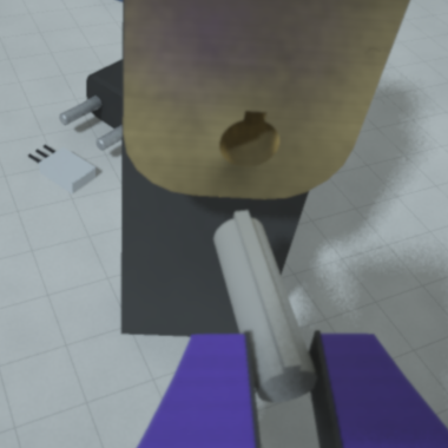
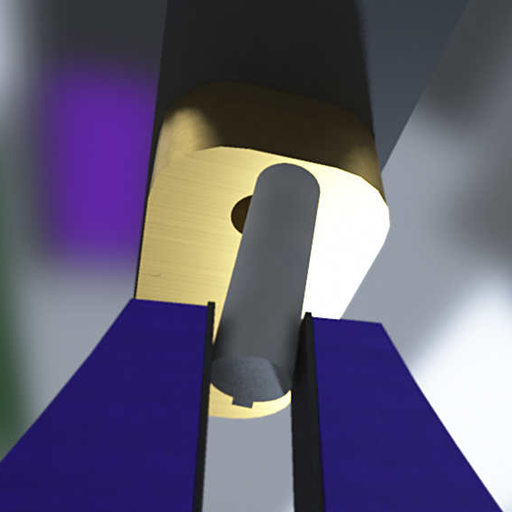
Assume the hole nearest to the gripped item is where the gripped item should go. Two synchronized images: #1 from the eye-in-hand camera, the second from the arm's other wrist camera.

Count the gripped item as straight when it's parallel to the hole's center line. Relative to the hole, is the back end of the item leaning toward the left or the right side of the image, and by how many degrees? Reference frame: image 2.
Toward the left side, 9.0 degrees

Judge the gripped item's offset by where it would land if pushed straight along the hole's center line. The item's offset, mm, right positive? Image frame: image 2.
3.6 mm

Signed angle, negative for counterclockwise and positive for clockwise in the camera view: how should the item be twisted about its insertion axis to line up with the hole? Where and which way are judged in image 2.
4.8°

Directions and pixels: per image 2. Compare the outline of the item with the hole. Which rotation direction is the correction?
Clockwise

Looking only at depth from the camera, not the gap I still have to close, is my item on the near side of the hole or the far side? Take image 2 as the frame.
It's on the near side.

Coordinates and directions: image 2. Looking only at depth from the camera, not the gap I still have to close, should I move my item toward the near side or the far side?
Toward the far side.

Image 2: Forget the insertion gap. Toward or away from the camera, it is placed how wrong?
Too much toward the camera
